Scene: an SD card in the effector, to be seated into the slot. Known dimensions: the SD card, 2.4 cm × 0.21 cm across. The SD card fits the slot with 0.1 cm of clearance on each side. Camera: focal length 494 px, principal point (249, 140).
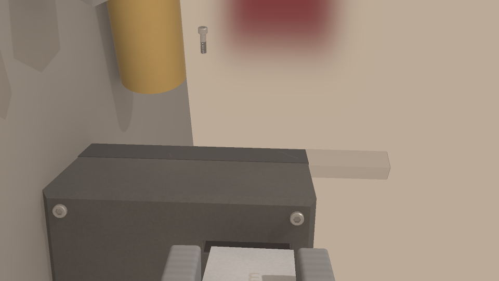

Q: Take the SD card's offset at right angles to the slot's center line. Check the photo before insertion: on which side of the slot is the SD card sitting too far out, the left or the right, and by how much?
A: The right, 2 mm
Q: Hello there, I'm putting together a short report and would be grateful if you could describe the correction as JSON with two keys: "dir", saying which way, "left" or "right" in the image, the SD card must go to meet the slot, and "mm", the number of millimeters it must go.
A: {"dir": "left", "mm": 2}
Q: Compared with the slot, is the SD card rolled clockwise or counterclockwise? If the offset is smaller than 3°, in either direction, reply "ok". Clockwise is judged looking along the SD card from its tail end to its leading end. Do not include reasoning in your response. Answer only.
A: ok
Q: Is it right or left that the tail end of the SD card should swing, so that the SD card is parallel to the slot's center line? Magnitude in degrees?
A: Right, 1°
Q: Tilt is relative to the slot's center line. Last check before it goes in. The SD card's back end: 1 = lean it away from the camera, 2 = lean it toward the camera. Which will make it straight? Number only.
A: 1
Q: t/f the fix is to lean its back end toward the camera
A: false
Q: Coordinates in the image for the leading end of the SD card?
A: (252, 250)
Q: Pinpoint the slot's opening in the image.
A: (246, 248)
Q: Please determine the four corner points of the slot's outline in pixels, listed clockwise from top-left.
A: (203, 241), (291, 243), (290, 256), (203, 253)
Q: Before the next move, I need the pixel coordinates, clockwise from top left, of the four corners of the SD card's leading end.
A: (211, 245), (293, 249), (293, 256), (211, 252)
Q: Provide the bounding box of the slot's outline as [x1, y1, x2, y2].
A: [203, 241, 291, 256]
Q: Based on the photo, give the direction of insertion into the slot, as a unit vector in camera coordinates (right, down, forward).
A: [0.03, -0.30, 0.95]
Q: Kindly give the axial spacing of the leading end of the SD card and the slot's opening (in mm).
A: 1 mm
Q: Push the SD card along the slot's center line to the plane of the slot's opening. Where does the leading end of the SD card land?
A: (252, 248)
